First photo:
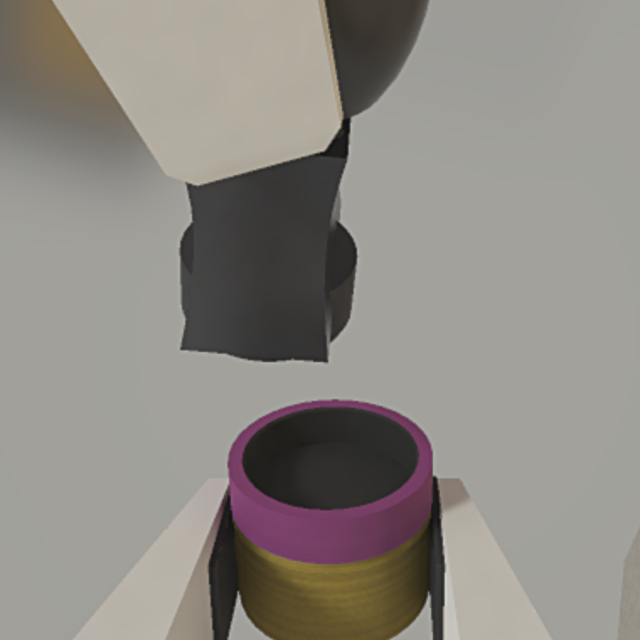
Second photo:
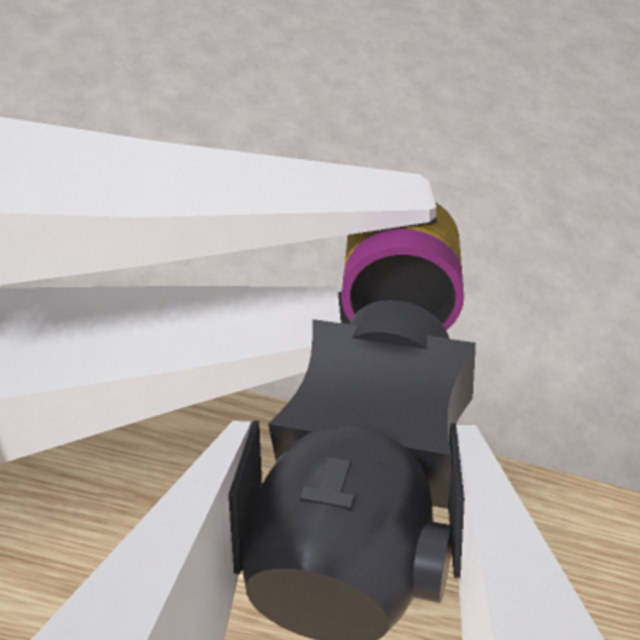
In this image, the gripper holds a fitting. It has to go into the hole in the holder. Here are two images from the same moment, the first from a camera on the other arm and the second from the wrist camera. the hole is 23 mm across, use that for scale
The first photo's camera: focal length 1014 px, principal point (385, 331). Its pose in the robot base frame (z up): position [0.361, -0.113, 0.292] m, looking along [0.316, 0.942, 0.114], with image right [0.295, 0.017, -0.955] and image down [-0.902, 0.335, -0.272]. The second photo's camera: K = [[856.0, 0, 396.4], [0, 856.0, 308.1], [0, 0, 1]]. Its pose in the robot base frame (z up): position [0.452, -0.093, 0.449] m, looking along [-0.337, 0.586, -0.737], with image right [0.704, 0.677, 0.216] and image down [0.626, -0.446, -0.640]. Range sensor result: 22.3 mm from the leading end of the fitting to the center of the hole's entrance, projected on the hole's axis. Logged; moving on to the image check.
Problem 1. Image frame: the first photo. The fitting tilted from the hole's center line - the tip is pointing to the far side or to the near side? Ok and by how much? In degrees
13 deg to the far side
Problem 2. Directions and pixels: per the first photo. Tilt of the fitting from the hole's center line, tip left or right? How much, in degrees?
5 deg left
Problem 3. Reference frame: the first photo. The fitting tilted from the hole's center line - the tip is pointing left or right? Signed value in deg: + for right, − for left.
-5
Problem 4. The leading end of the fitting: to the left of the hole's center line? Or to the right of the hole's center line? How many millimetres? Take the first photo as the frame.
7.3 mm left
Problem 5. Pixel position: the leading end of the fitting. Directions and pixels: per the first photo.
(267, 307)
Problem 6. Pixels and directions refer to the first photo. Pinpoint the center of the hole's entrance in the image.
(330, 454)
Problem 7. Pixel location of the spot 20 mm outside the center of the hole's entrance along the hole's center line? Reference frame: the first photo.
(326, 323)
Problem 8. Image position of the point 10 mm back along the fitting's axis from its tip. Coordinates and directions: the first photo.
(269, 242)
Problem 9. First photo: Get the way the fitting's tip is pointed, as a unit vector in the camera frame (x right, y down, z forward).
[-0.11, 0.75, 0.65]
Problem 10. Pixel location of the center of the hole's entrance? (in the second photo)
(402, 298)
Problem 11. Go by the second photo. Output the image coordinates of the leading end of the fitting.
(400, 337)
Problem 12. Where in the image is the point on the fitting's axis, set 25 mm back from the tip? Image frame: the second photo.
(369, 436)
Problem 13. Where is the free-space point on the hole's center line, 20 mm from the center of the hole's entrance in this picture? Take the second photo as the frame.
(402, 357)
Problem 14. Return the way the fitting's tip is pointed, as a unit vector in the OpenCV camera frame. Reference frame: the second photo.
[0.22, -0.68, 0.70]
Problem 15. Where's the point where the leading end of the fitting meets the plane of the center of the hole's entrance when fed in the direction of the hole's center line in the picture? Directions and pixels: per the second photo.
(401, 271)
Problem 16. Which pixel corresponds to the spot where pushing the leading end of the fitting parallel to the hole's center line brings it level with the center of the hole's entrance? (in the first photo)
(276, 455)
